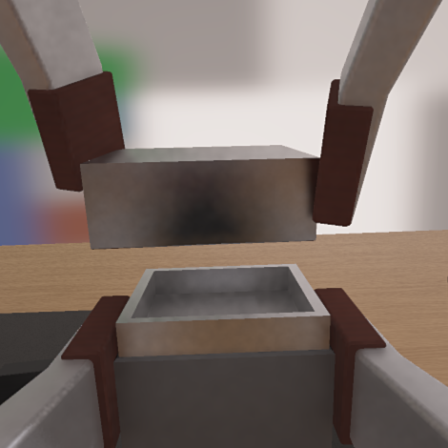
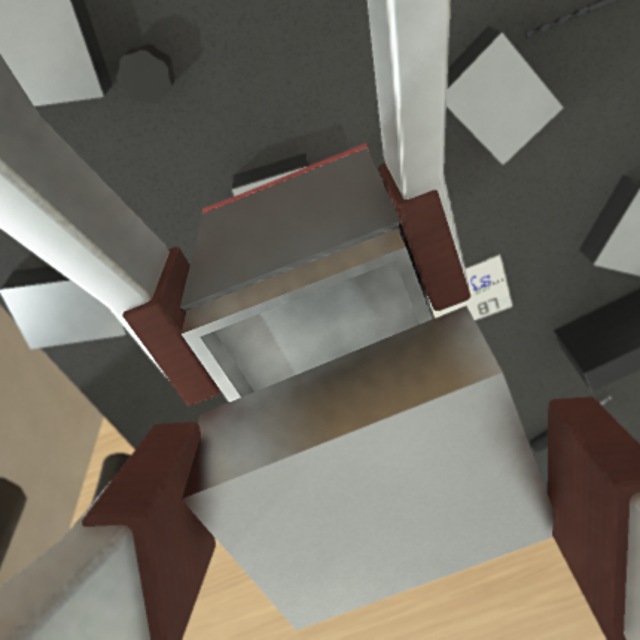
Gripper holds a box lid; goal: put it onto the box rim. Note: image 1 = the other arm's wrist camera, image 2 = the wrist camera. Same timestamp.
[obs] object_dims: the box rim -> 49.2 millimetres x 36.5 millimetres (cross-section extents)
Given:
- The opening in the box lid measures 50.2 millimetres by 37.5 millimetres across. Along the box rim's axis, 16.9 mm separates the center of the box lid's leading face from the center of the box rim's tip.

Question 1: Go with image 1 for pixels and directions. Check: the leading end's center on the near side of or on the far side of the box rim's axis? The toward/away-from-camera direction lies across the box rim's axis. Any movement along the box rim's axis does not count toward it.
Far side

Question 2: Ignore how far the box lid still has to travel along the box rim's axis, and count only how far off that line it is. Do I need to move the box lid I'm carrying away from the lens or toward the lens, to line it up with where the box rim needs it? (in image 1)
I need to move it toward the lens.

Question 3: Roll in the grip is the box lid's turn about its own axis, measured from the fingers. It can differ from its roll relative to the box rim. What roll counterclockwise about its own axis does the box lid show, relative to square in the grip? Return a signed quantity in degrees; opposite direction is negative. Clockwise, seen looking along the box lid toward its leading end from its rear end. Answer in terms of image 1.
19

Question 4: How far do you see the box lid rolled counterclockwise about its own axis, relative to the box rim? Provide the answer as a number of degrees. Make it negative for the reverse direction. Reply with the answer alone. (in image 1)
2

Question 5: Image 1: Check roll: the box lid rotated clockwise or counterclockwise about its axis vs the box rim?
Counterclockwise

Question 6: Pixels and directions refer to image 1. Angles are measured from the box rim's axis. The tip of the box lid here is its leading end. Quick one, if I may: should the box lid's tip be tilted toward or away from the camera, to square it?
Toward

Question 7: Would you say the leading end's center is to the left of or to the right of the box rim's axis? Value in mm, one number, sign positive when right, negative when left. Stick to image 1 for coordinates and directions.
-4.4

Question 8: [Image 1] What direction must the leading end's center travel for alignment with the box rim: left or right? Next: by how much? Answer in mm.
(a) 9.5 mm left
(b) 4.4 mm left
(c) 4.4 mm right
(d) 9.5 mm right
c
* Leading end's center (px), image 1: [204, 221]
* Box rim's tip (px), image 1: [222, 288]
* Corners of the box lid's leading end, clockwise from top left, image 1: [125, 208], [280, 202], [316, 241], [90, 250]
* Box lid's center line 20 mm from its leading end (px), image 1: [201, 153]
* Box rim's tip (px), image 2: [325, 355]
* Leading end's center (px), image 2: [371, 434]
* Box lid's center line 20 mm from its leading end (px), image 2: [385, 516]
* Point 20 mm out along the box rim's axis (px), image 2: [334, 421]
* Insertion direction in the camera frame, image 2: [-0.14, -0.52, 0.84]
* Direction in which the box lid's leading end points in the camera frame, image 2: [-0.11, -0.47, 0.88]
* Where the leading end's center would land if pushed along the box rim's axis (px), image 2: [360, 379]
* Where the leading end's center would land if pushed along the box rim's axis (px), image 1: [206, 275]
